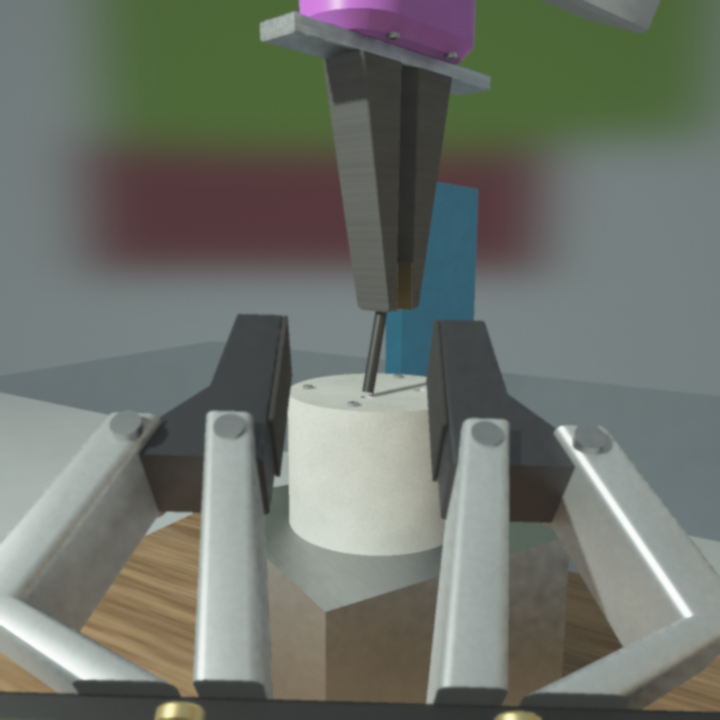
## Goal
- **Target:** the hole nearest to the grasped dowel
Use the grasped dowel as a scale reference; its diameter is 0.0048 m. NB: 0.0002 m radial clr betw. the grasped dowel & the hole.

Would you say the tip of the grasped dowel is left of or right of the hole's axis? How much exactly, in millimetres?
0.1 mm right
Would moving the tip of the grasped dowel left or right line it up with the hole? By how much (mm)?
0.1 mm left
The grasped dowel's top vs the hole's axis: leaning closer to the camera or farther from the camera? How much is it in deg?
12° farther
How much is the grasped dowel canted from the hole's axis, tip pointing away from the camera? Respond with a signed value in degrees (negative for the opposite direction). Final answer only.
-12
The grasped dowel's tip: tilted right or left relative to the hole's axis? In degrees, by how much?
9° left
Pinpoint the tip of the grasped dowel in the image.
(367, 392)
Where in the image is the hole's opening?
(367, 396)
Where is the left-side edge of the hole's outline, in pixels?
(361, 396)
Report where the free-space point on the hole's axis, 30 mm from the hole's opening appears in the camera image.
(368, 321)
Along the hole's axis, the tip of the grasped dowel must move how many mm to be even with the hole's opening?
1.7 mm
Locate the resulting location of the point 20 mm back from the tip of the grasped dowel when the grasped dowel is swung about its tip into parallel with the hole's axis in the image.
(368, 342)
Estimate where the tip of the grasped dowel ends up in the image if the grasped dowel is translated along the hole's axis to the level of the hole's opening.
(367, 396)
